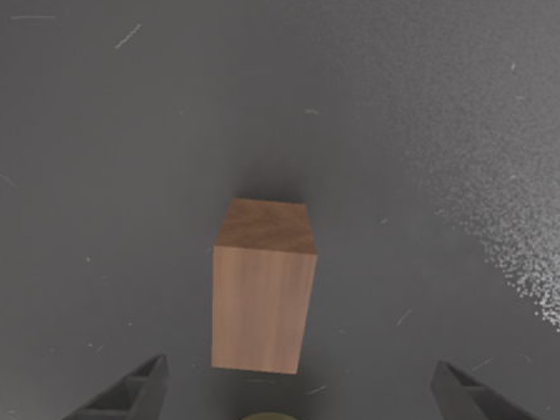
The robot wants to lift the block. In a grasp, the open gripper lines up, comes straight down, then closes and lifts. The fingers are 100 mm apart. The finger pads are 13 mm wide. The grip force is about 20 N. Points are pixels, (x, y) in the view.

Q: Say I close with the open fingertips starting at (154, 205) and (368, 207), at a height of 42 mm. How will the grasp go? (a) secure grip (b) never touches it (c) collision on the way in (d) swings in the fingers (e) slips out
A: e
